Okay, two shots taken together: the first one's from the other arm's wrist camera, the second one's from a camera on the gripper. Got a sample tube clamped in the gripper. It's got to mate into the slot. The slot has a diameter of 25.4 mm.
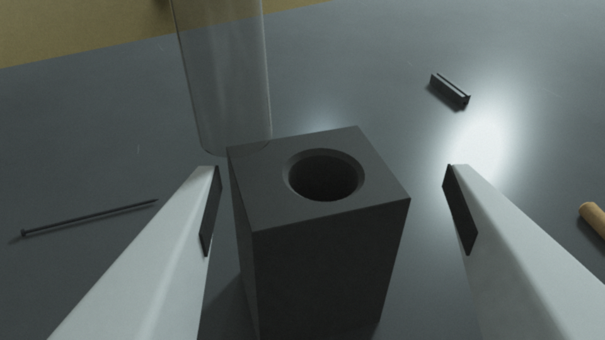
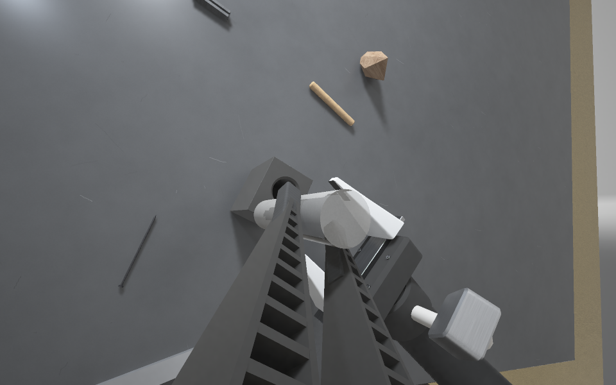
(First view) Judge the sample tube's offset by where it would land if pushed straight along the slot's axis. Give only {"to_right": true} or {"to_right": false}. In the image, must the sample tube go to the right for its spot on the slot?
{"to_right": true}
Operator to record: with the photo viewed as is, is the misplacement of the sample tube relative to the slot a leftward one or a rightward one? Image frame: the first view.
Leftward
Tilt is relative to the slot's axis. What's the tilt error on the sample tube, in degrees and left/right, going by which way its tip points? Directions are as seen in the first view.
3° right
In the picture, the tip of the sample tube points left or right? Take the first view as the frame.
right
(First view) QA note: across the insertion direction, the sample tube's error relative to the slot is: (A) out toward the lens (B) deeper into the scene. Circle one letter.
B
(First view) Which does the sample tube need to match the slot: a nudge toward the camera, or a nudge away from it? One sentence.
It needs a nudge toward the camera.
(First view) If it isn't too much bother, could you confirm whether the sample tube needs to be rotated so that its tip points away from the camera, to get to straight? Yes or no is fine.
Yes
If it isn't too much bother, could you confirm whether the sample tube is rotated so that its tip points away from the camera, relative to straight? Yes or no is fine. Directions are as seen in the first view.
No
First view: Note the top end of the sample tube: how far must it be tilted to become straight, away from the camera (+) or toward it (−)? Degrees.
-2°
